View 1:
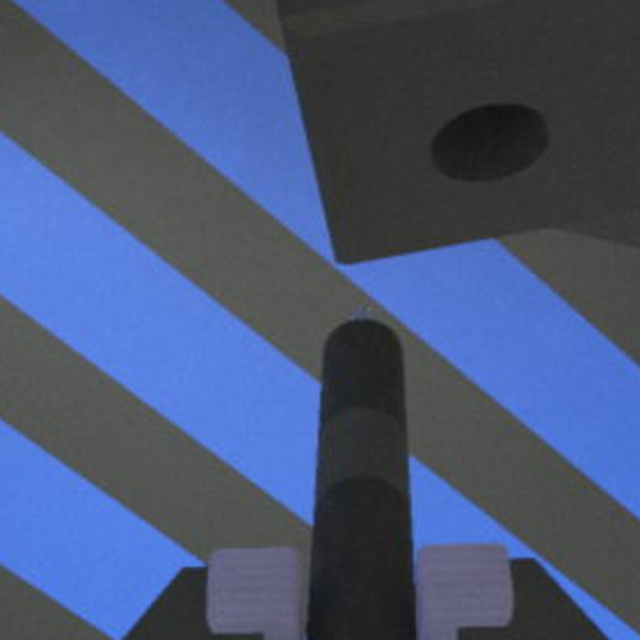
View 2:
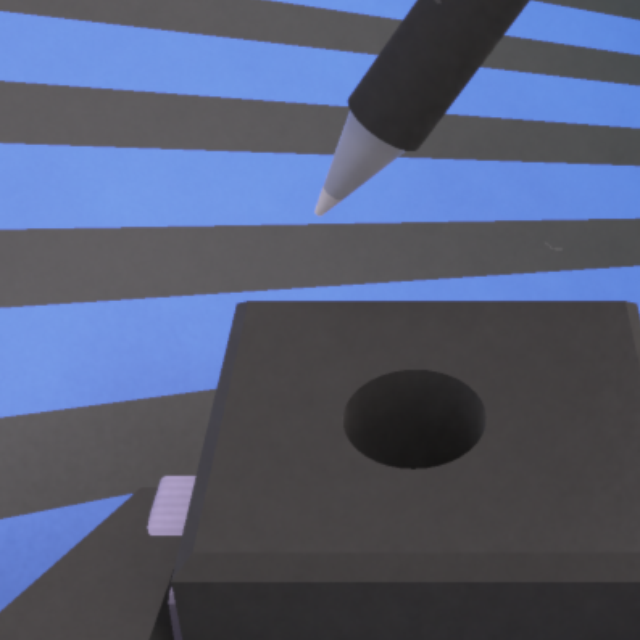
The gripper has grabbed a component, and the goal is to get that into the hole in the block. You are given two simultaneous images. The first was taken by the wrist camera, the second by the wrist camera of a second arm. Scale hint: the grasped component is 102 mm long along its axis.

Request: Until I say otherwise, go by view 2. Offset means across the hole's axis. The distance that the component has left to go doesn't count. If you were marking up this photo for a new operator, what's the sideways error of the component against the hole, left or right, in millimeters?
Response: Left, 8 mm
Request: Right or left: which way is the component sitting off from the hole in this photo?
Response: left
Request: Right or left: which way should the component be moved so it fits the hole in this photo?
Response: right
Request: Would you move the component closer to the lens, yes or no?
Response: Yes
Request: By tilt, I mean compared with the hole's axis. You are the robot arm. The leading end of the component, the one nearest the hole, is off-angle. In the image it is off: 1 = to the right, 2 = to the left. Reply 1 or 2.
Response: 2
